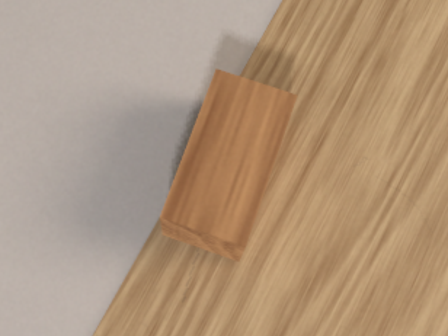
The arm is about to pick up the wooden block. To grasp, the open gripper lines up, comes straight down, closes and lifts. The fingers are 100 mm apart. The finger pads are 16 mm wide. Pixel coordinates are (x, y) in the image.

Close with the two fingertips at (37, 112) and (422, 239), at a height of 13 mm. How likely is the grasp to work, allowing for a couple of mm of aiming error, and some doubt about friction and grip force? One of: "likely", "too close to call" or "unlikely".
likely
